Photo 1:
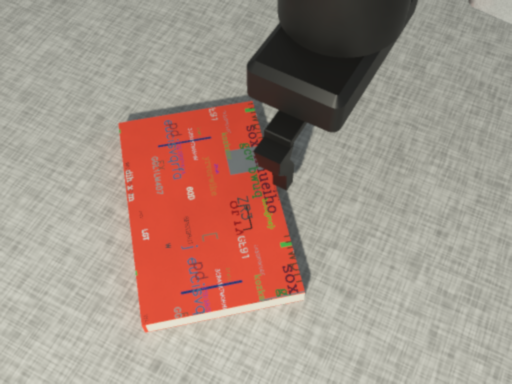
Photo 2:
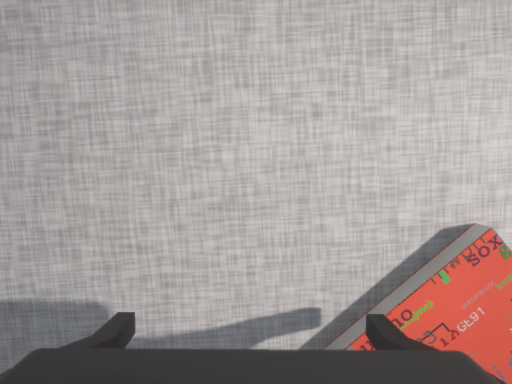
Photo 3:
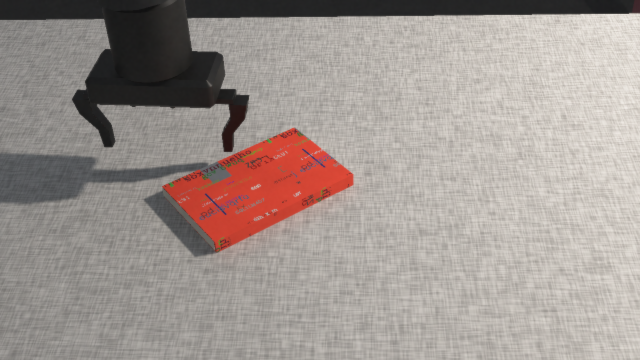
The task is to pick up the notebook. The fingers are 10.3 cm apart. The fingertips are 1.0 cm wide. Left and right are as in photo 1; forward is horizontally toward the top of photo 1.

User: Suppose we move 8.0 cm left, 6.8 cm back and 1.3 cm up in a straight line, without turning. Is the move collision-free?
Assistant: Yes.
